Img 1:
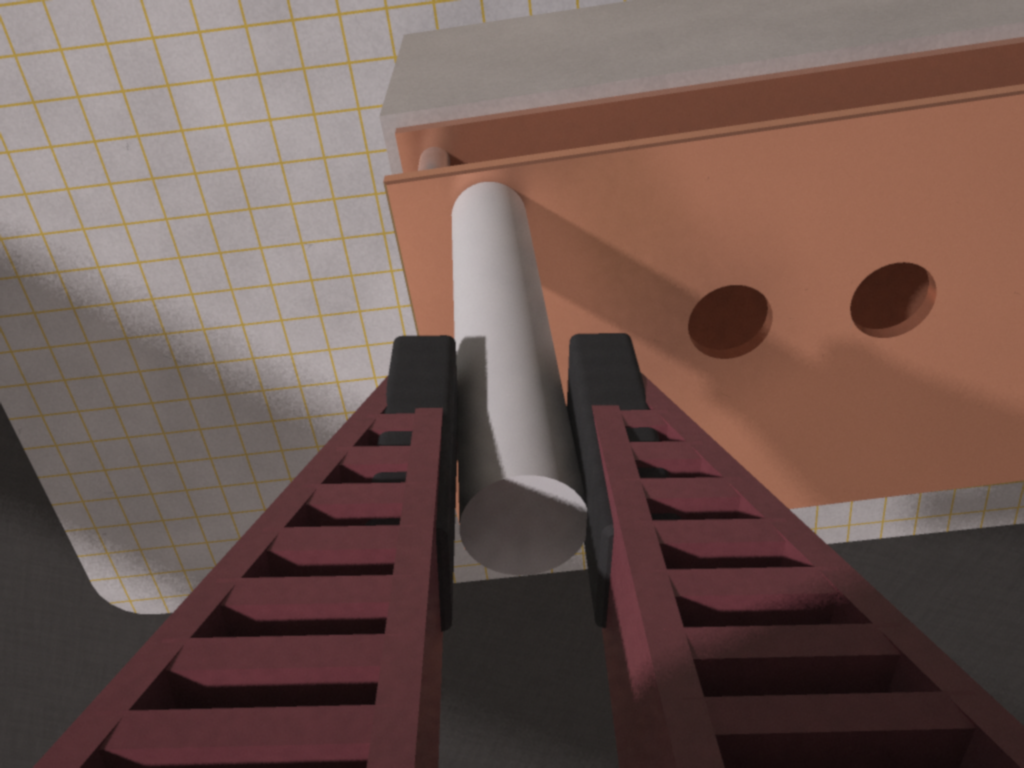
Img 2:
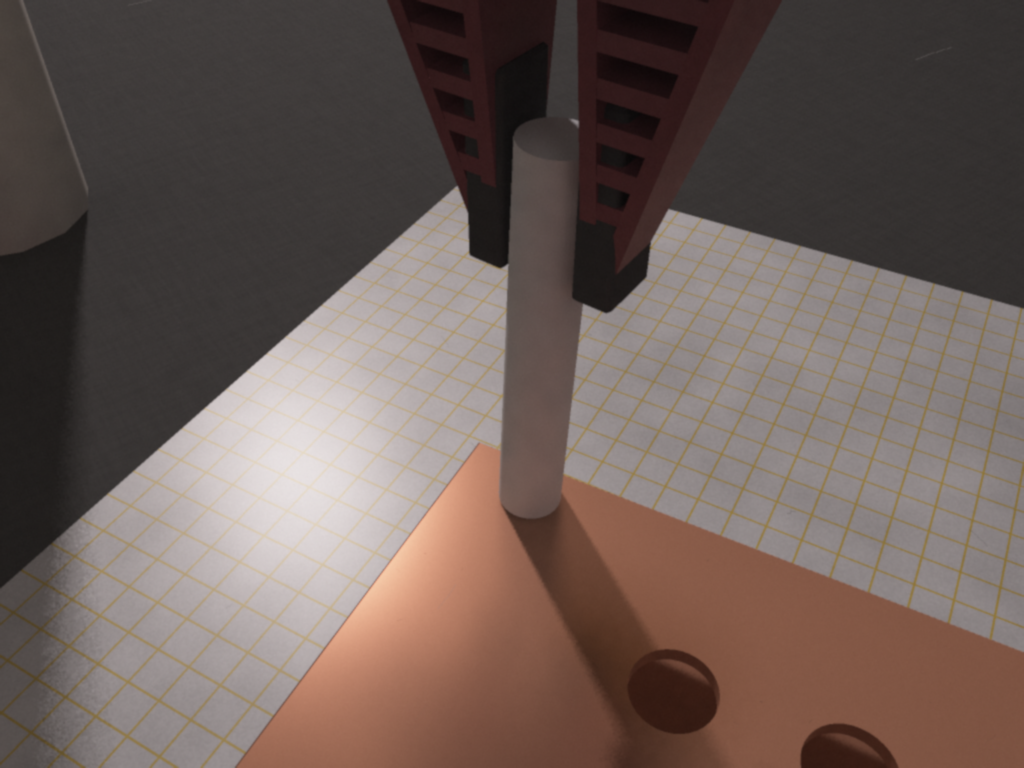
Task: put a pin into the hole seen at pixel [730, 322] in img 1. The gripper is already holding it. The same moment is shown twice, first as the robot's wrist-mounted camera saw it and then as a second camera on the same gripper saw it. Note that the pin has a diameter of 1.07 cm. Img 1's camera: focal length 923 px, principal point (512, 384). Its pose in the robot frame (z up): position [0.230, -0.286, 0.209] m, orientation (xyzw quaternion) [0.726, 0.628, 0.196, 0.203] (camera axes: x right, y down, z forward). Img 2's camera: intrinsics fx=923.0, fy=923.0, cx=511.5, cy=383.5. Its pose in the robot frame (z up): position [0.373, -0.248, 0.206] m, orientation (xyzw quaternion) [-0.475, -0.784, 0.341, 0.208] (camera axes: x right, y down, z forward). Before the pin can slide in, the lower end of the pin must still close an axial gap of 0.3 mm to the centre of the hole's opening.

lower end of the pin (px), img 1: (489, 217)
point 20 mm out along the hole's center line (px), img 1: (763, 393)
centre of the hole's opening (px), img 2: (673, 690)
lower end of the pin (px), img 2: (529, 493)
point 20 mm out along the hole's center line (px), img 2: (692, 610)
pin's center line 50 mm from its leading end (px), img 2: (548, 253)
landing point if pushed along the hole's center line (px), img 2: (529, 495)
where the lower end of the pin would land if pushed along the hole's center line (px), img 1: (489, 216)
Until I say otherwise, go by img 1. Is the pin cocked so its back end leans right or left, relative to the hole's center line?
right
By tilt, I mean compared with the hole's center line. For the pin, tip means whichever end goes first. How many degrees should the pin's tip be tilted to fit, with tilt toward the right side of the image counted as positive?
2°
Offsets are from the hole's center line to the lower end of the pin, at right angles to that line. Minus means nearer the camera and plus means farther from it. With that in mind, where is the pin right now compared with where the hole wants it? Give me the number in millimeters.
-28.4 mm
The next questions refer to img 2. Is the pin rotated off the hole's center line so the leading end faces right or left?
left
